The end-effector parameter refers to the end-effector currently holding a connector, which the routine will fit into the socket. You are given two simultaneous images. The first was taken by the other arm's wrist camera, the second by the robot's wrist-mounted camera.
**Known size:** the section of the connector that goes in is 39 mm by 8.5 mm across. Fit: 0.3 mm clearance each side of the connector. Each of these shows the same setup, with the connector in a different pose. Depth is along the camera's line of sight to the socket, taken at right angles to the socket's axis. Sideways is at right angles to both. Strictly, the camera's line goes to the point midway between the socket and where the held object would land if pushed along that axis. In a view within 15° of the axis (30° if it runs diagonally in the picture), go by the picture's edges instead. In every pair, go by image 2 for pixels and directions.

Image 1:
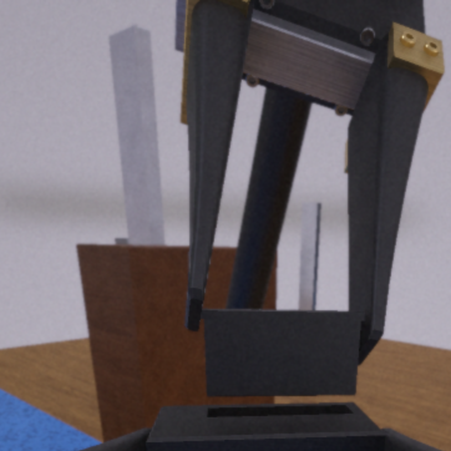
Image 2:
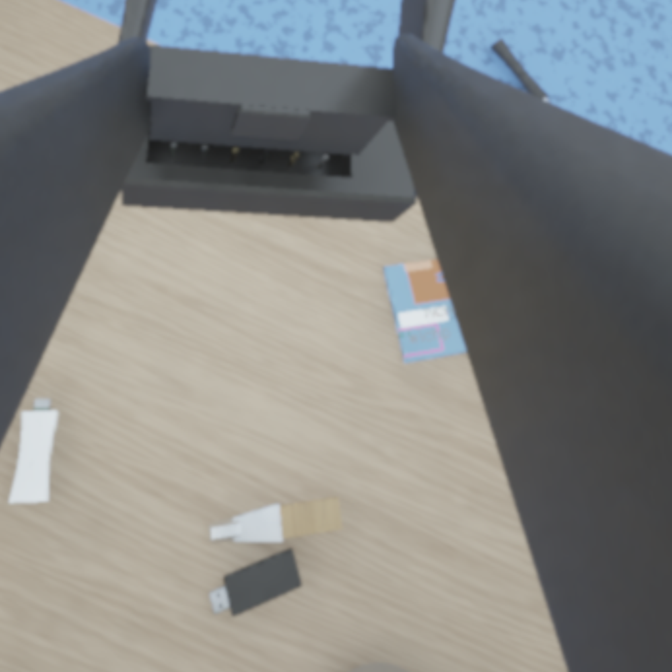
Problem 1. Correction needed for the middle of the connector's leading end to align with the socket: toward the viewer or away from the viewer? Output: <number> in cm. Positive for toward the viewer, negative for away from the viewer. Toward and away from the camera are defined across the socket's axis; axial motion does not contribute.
+0.21
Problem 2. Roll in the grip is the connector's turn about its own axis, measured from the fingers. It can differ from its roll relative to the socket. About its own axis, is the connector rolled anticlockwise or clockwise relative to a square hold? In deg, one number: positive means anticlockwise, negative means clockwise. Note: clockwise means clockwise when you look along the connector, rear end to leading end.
-1
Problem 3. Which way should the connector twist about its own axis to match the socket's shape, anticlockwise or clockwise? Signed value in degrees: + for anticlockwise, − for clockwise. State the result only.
0
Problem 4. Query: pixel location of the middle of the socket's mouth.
[252, 148]
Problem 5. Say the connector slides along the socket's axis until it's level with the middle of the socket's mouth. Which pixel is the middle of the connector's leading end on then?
[253, 137]

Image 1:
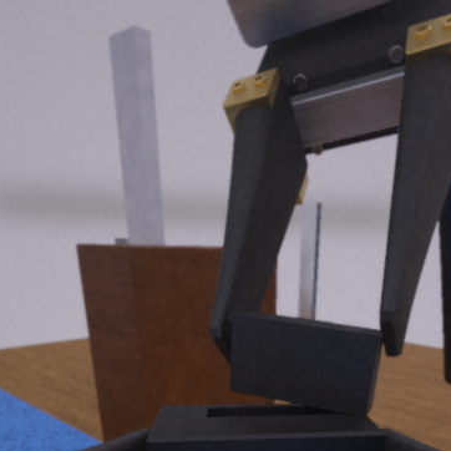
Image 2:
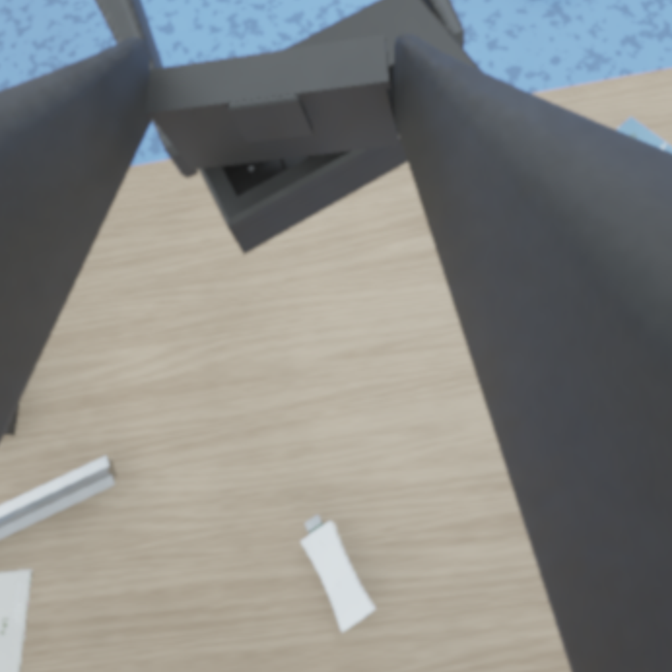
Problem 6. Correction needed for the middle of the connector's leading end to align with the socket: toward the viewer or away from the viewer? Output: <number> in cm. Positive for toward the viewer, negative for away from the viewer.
-0.22
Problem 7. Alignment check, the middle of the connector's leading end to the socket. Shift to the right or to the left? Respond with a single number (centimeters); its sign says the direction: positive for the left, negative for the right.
-0.53
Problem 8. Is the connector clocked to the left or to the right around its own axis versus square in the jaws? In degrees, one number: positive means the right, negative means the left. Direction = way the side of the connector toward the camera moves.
0
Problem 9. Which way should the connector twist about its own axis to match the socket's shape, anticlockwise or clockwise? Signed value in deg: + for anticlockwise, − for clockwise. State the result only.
+27
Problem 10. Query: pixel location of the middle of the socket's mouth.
[319, 127]
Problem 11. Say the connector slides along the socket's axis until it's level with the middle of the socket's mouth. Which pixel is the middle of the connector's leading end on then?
[295, 144]

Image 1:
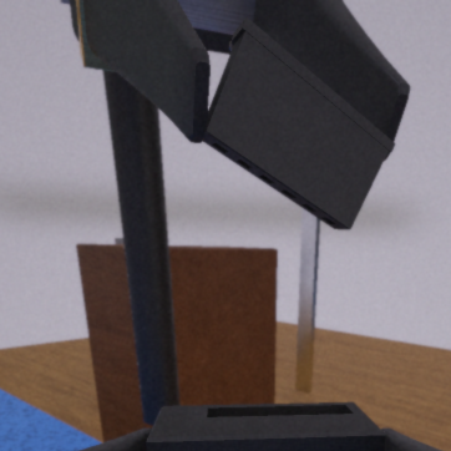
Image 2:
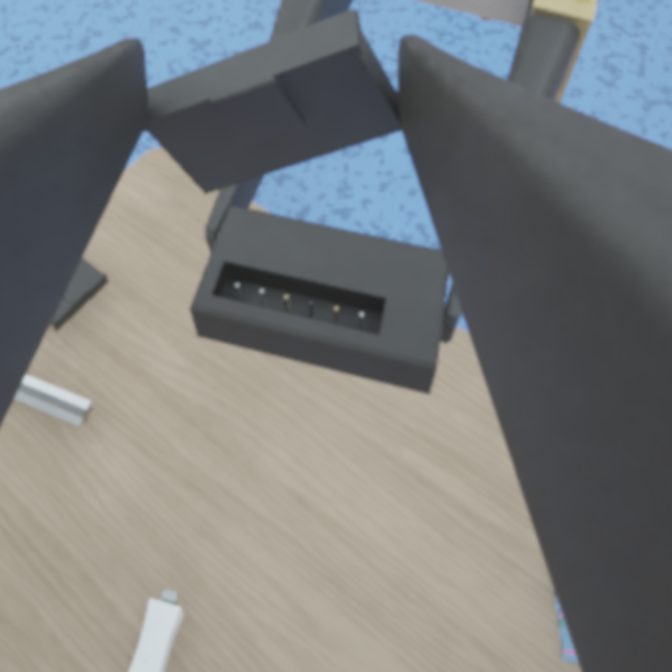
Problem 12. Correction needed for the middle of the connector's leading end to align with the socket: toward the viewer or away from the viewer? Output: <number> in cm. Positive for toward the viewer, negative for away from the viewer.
+0.17
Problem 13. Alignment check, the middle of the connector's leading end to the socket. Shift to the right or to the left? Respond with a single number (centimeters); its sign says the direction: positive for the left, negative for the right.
+0.16
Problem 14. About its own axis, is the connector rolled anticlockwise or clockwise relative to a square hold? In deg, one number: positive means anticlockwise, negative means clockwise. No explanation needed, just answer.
-1
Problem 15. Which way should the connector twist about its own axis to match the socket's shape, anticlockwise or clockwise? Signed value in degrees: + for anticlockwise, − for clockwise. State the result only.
-15
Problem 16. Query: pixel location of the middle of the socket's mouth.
[298, 296]
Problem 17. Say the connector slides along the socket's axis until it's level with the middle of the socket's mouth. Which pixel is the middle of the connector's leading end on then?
[305, 289]

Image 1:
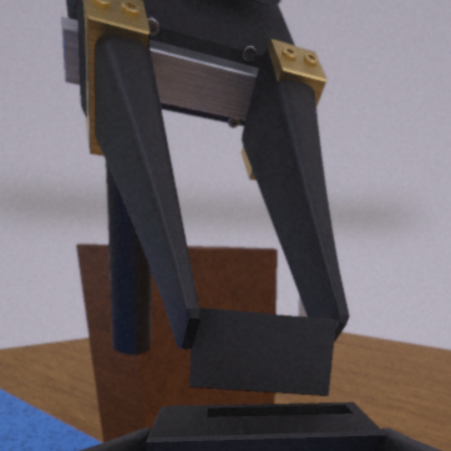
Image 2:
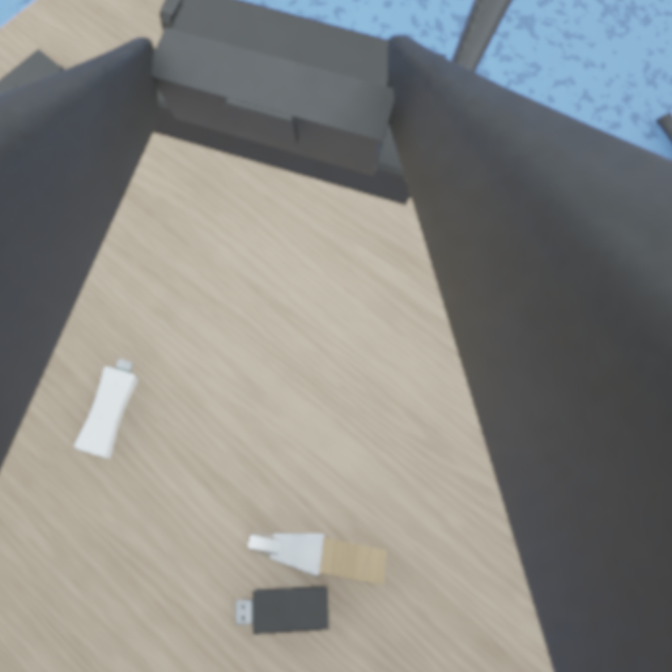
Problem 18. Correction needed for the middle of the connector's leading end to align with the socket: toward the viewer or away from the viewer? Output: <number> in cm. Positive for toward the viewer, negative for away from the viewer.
-0.89
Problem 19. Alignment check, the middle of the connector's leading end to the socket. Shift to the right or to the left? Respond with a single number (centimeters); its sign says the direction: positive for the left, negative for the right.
+0.28
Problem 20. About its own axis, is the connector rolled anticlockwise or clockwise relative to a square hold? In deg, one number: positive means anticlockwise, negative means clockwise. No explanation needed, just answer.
-18
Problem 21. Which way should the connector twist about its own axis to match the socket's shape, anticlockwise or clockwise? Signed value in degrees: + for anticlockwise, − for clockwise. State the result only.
+2
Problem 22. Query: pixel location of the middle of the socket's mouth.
[266, 93]
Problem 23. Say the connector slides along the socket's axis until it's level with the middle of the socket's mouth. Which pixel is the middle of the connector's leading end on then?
[279, 135]
